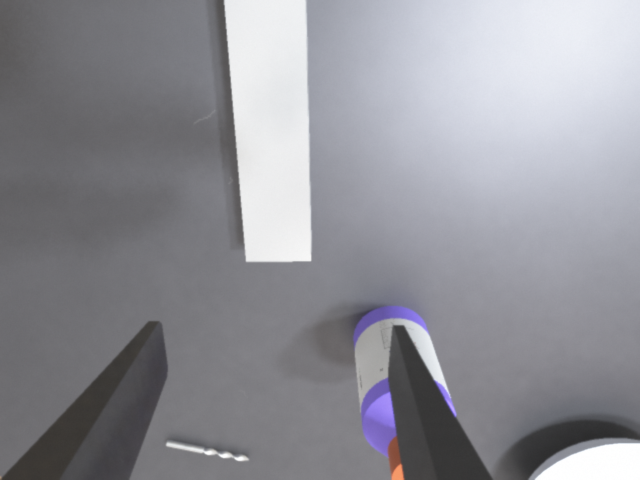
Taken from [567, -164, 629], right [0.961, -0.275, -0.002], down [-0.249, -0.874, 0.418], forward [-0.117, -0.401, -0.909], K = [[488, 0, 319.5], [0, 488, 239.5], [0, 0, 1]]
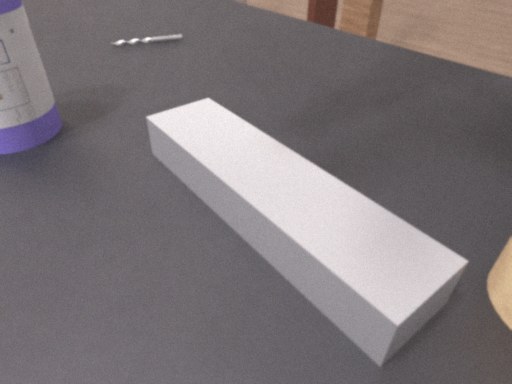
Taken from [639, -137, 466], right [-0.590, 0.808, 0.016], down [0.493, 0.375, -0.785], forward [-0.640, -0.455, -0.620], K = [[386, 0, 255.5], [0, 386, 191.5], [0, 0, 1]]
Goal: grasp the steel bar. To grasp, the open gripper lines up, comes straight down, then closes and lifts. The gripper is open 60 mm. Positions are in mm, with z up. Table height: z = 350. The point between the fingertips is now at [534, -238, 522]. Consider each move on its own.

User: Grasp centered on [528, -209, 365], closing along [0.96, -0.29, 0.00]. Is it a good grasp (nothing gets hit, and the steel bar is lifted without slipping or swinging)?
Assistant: Yes.

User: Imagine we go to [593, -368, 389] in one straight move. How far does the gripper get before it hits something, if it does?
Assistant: About 162 mm

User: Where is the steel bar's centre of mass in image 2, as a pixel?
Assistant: [269, 193]

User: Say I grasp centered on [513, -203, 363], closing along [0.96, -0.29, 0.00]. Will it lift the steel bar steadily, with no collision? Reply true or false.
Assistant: false

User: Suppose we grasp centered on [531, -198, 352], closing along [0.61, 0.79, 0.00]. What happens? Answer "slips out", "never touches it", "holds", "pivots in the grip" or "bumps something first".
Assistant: bumps something first

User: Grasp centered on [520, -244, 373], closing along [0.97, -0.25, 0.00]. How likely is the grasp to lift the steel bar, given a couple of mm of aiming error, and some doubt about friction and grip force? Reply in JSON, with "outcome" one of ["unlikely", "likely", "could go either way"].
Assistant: {"outcome": "could go either way"}

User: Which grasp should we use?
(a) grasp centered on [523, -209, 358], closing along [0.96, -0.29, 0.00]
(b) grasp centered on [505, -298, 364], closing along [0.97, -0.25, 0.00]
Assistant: (a)
